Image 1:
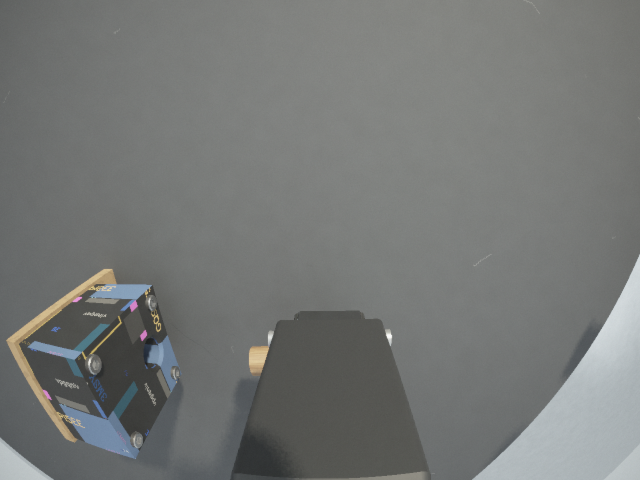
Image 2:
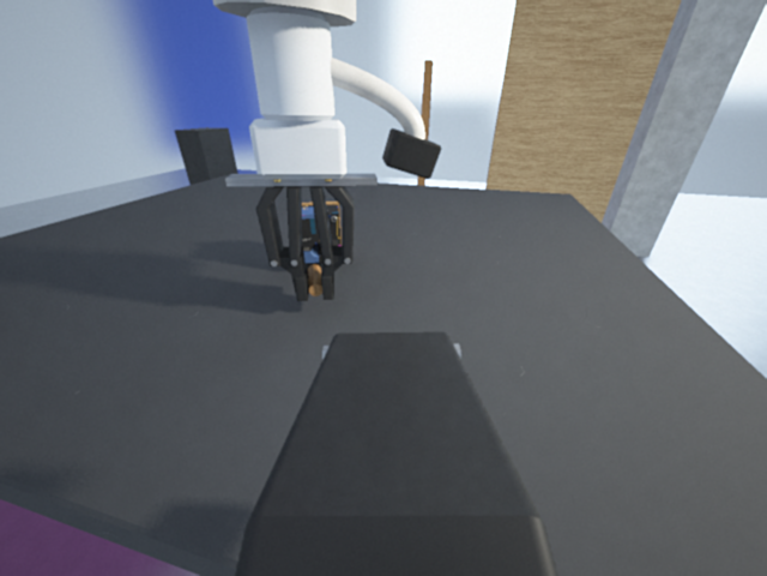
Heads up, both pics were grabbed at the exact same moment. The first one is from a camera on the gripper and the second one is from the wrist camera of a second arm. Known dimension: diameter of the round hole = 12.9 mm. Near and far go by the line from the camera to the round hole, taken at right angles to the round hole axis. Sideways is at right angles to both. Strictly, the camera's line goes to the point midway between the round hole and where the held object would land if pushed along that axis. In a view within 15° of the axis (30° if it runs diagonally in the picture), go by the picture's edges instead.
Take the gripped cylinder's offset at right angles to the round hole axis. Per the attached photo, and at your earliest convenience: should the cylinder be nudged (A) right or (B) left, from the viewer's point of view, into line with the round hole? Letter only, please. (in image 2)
A

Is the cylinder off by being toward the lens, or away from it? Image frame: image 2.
Away from the lens, 2 mm.

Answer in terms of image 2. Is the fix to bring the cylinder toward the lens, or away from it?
Toward the lens, 2 mm.

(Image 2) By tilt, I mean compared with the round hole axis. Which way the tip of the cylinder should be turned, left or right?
It should be turned to the right.

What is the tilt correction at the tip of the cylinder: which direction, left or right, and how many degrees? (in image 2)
Right, 3.3°
